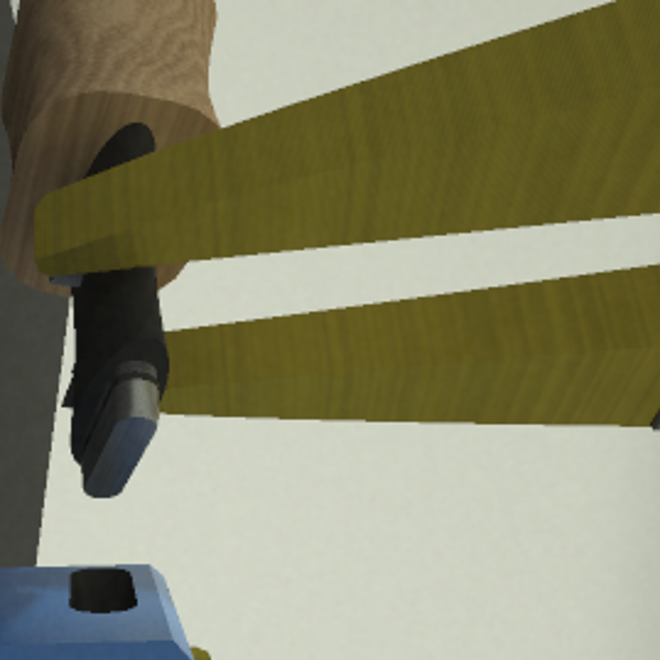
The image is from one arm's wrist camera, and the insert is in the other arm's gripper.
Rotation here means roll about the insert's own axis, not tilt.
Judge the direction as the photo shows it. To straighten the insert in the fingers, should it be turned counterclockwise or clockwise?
counterclockwise

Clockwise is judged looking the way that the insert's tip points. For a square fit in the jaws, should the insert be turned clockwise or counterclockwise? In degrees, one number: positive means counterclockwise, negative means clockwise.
-23

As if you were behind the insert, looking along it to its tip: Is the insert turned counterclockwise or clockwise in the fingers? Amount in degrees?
counterclockwise, 23 degrees

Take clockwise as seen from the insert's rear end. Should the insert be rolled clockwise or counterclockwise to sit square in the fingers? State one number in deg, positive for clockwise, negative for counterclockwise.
23
